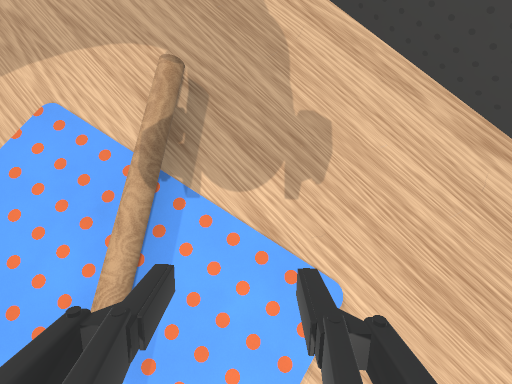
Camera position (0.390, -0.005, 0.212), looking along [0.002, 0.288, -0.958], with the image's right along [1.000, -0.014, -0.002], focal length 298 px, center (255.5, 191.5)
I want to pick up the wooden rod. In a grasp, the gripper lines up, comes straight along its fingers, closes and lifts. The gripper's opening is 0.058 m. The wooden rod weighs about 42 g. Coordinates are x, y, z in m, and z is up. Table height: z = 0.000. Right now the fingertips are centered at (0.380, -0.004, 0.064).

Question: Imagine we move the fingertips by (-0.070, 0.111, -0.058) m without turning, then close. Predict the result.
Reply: It's held firmly, and lifts cleanly.

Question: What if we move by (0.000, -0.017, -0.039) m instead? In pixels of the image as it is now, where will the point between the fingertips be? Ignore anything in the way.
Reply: (240, 310)

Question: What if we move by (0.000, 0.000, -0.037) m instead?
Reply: (239, 280)

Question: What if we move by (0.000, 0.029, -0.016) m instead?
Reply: (237, 225)

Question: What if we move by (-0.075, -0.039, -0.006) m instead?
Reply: (72, 370)

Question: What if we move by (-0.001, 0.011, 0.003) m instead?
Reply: (233, 256)

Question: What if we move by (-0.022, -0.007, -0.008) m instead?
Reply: (192, 295)
